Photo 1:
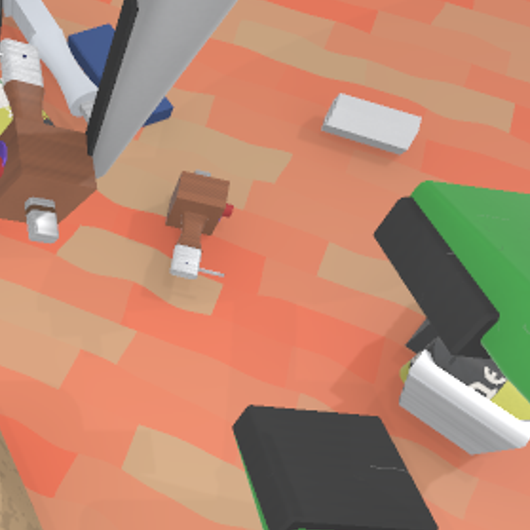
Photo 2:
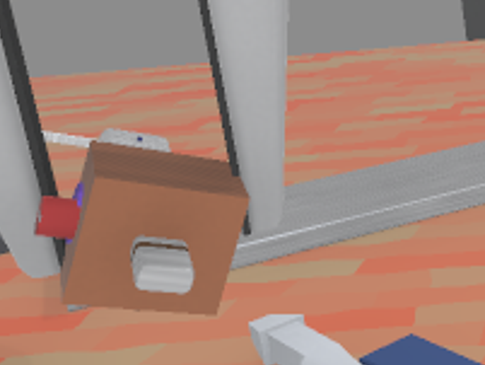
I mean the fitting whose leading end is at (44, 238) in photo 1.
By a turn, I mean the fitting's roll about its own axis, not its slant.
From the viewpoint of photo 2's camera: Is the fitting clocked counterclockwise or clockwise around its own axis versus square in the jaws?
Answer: clockwise
